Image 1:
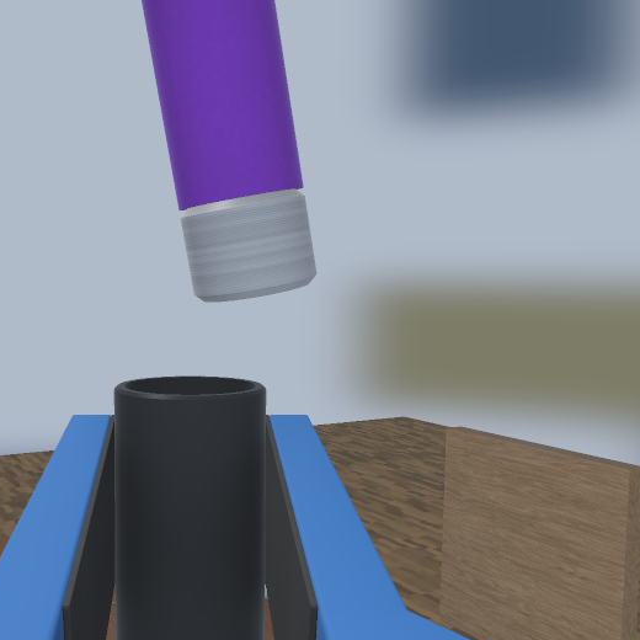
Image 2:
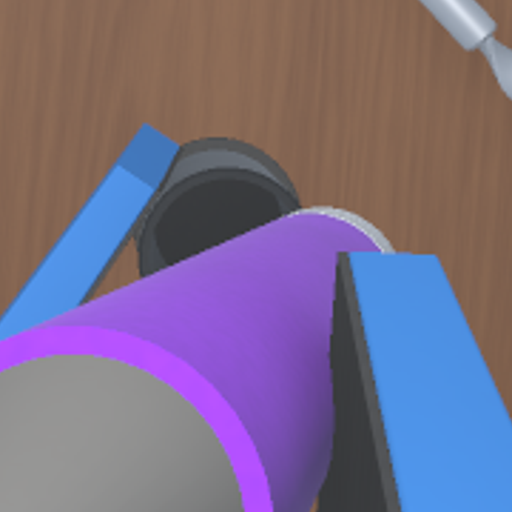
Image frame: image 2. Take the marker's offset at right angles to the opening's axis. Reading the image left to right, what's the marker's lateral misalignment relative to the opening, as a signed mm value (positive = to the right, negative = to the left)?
+9.1 mm

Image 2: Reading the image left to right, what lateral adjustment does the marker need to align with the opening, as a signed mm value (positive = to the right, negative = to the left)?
-9.1 mm

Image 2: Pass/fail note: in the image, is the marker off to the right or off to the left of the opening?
Off to the right

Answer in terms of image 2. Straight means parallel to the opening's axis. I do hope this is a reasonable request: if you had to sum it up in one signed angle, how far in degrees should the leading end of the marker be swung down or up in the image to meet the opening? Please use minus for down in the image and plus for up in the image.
+2°

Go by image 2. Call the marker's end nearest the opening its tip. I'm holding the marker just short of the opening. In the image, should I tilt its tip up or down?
Up

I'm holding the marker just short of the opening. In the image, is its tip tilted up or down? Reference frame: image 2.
Down

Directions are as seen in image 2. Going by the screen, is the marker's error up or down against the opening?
The error is down on the screen.

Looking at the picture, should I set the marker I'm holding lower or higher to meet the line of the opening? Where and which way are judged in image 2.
higher

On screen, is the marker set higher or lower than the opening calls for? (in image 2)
lower

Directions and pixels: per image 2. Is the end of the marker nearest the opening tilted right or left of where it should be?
right
